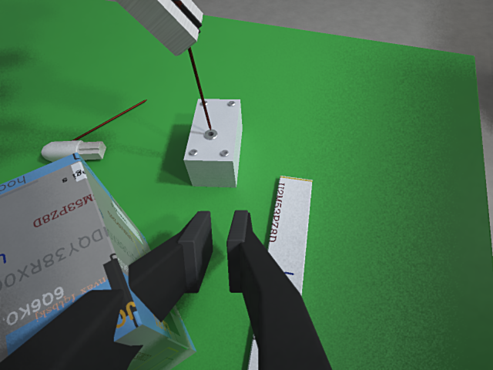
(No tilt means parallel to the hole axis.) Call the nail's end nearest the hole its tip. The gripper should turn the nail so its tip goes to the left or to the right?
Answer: So the tip goes to the left.
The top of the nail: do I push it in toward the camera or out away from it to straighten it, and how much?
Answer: In toward the camera, 5.1 degrees
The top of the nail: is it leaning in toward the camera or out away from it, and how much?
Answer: Out away from the camera, 5.1 degrees
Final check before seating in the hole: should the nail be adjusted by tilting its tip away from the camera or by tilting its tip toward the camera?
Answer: It should be adjusted by tilting its tip 5.1° away from the camera.
